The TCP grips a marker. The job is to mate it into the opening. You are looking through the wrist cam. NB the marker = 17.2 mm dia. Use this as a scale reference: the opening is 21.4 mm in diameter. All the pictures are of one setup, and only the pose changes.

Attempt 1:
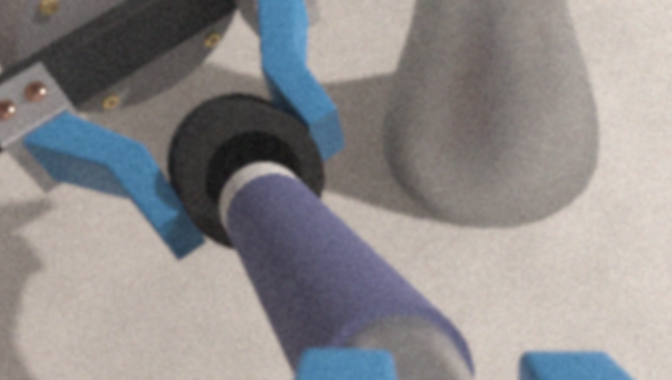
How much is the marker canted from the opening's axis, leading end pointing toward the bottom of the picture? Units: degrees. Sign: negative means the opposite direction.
-2
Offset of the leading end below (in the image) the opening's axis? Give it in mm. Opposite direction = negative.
2.9

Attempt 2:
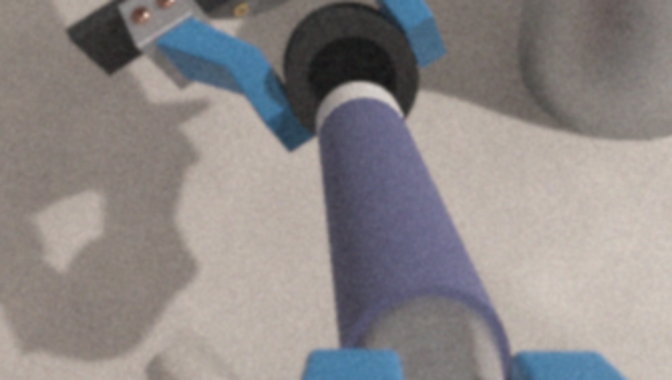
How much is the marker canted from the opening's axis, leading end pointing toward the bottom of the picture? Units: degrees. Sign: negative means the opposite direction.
-5
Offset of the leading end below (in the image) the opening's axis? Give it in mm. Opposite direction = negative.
4.6

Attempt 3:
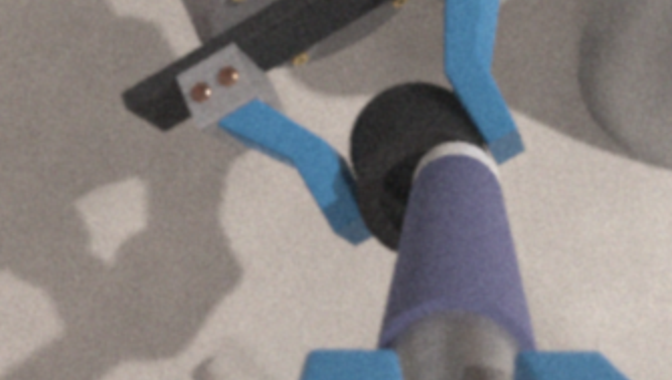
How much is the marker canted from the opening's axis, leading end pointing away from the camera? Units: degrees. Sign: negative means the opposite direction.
12
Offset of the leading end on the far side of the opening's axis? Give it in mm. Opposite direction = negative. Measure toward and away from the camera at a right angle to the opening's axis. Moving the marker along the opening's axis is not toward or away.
-7.1

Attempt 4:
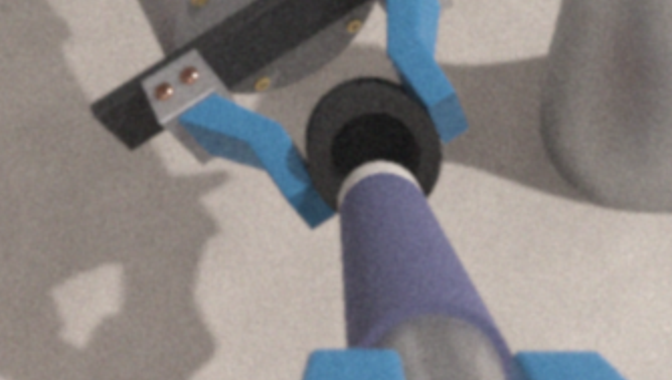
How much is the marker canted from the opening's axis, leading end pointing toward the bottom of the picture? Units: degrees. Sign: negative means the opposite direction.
0
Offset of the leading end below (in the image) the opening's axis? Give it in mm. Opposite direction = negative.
5.6

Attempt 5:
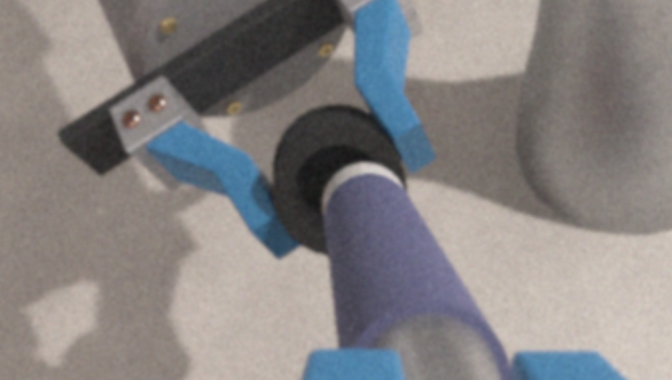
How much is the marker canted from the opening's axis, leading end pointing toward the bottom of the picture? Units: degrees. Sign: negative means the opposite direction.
0
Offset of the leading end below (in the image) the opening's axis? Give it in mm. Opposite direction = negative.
-1.6

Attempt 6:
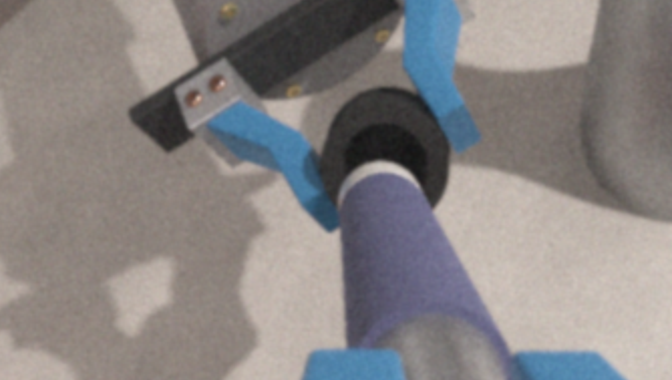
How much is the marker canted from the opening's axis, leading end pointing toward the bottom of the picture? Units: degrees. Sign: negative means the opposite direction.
0
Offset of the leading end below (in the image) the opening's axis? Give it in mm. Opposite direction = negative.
2.1
